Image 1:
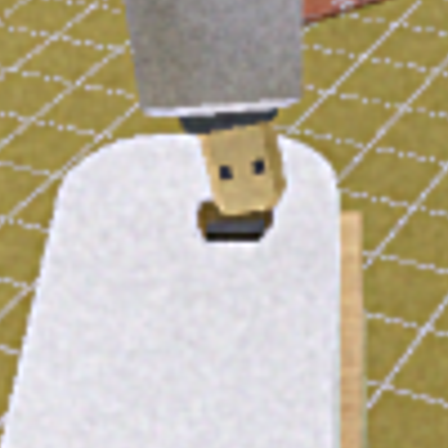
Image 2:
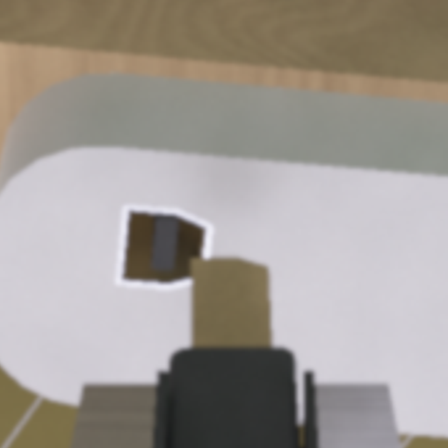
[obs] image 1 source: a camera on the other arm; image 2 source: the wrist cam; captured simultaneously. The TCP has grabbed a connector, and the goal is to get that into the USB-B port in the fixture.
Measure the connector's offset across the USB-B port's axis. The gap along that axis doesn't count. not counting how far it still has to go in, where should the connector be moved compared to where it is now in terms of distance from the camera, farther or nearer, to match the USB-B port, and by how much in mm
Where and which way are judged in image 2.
farther, 2.1 mm
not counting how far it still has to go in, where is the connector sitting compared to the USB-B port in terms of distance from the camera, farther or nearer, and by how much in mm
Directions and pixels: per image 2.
nearer, 2.1 mm
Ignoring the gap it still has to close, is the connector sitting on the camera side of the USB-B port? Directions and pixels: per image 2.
Yes
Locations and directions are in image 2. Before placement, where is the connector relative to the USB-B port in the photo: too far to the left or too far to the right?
It's too far to the right.
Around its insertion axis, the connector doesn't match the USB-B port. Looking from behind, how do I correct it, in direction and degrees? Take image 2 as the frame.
Clockwise by 6°
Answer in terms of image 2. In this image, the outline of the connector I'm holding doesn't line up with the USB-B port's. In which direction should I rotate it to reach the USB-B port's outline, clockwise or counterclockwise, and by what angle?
Clockwise, 6°.
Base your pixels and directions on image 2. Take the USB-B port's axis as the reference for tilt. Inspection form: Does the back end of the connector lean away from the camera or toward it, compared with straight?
The back end leans 7° away from the camera.
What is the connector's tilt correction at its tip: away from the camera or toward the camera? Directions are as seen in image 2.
The tip needs 7° away from the camera.
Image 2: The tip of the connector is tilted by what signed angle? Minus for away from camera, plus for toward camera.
+7°
